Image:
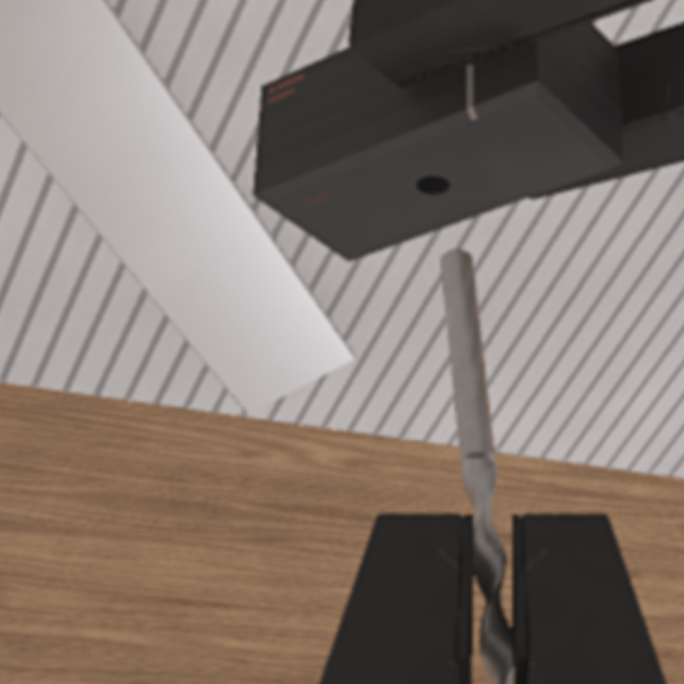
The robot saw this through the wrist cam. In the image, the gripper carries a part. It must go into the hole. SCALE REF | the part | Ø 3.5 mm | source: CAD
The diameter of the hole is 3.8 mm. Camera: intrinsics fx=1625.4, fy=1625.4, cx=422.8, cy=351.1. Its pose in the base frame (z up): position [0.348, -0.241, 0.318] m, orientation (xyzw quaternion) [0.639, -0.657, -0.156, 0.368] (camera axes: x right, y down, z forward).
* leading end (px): (456, 256)
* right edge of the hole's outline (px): (450, 185)
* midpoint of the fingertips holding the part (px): (492, 568)
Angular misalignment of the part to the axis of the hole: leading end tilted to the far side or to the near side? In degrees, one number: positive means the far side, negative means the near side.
0.7
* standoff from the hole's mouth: 0.011 m
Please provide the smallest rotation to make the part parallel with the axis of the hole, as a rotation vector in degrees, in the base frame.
[-5, -2, -1]
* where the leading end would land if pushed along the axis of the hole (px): (456, 166)
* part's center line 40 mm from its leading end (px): (495, 624)
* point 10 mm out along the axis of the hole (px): (431, 264)
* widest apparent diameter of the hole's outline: 35 px
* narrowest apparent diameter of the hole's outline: 19 px
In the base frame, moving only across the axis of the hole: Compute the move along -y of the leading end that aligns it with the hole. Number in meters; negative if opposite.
-0.002
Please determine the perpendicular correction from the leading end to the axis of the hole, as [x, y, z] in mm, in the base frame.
[-3.7, 1.8, -1.8]
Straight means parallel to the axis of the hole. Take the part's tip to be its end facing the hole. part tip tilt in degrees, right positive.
-5.7
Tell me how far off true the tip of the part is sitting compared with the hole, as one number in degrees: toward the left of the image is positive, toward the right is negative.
5.7°
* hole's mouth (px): (432, 185)
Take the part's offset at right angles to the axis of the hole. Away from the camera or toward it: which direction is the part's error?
Toward the camera.
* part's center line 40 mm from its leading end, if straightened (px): (452, 627)
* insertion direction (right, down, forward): [0.02, -0.89, 0.46]
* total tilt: 5.8°
